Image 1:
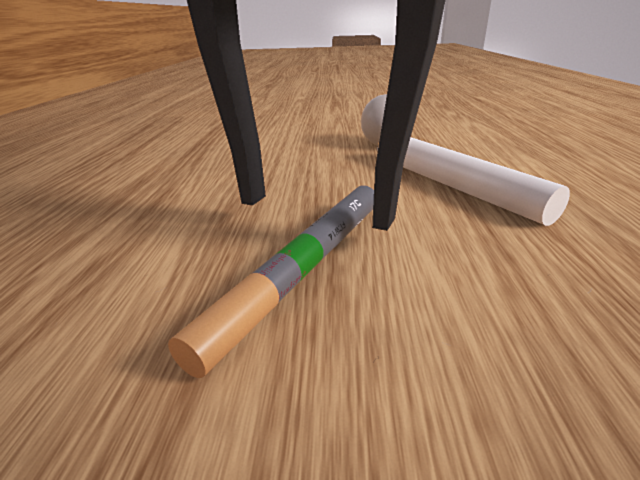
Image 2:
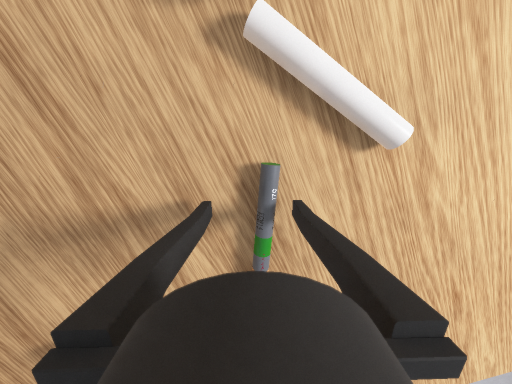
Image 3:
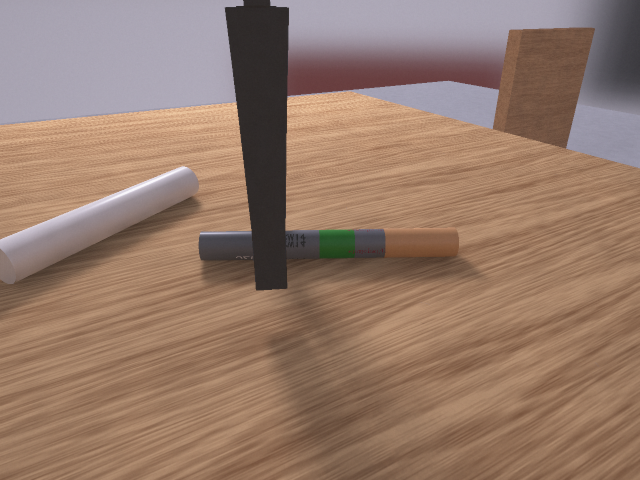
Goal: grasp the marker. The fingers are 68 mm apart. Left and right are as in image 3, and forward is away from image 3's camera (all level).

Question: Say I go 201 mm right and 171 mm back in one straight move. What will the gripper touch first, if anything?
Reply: The marker
